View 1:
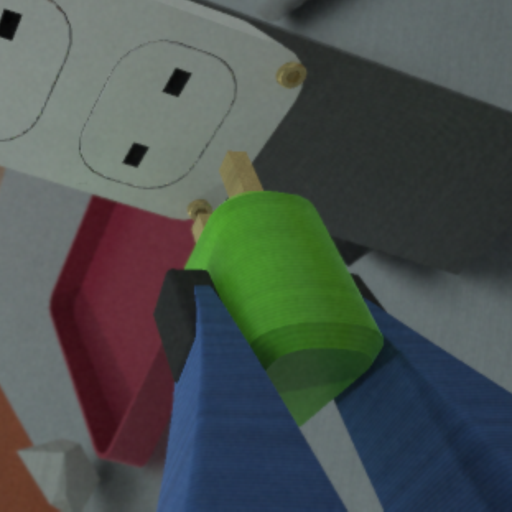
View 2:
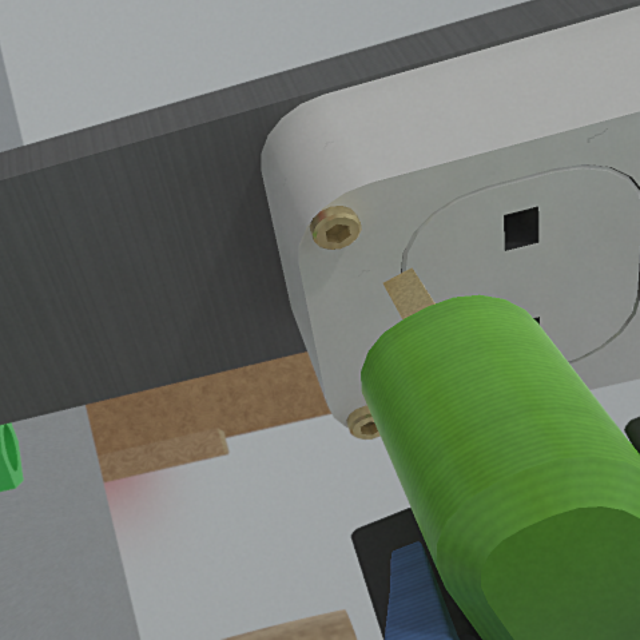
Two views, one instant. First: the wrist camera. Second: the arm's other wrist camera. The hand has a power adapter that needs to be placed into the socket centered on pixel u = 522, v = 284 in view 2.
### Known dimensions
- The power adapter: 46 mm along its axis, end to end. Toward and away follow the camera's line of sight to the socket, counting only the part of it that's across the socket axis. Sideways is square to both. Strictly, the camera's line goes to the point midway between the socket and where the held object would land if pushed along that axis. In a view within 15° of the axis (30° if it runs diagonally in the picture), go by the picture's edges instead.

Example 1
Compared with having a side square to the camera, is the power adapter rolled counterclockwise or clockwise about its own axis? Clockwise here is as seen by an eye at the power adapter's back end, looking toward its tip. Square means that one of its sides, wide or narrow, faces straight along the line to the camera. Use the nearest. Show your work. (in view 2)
Across its tip, its midline runs from (434, 360) to (463, 346)
Square to the camera, that would run from (433, 360) to (463, 346)
So it's rolled about 2° counterclockwise
Answer: Counterclockwise

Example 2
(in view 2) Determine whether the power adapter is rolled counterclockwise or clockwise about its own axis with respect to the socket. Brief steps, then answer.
Across its tip, its midline runs from (434, 360) to (463, 346)
Matched to the socket, that would run from (432, 356) to (464, 350)
So it's rolled about 18° counterclockwise
Answer: Counterclockwise

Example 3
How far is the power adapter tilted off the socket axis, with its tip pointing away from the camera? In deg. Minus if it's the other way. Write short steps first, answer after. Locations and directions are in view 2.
If it were straight, the power adapter would be seen about 53° from end-on
It's seen about 38° from end-on
Its back end leans 53 - 38 = 15° toward the camera, so its tip points away from the camera
Answer: 15

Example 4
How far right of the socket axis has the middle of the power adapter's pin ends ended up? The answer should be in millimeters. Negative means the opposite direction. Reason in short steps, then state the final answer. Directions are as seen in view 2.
Tip at (448, 353), socket at (522, 284)
Gap along the axis ≈ 14.2 mm
Pushed straight in, it lands at (408, 277)
Its miss has a component of 95.1 px left
Scale that way ≈ 7.55 px/mm
Offset = 95.1 / 7.55 = 12.6 mm
Answer: -12.6

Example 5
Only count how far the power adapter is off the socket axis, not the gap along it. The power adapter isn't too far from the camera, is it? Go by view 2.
No, it isn't.

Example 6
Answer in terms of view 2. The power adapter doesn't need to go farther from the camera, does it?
Yes, it does.

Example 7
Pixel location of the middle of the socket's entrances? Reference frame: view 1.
(155, 120)

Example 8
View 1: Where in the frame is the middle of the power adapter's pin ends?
(216, 191)

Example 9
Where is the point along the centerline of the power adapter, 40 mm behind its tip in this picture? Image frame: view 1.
(276, 360)

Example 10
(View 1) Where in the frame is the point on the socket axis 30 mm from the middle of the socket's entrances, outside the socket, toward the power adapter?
(198, 188)

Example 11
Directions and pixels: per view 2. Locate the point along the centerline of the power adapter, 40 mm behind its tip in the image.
(595, 602)

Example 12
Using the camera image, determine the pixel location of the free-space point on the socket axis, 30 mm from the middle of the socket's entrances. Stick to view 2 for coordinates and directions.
(638, 462)

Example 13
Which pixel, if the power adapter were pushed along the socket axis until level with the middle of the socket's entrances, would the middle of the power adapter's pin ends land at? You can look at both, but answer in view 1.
(195, 160)

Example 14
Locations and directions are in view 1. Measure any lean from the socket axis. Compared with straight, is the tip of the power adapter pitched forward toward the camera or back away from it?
The tip is pitched forward toward the camera.

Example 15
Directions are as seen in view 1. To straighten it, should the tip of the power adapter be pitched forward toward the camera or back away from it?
The tip should be pitched back away from the camera.
